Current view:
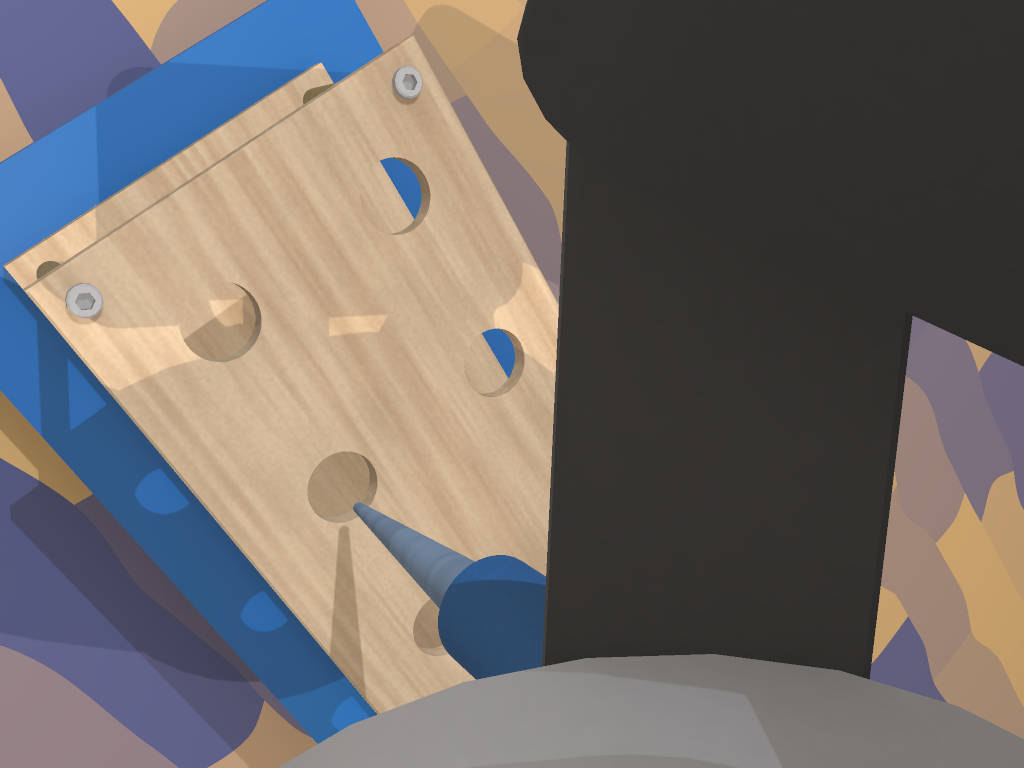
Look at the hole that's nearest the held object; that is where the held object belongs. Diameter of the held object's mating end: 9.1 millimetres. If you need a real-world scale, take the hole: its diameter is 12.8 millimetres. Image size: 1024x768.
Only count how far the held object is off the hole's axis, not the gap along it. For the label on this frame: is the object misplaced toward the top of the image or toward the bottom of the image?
Bottom
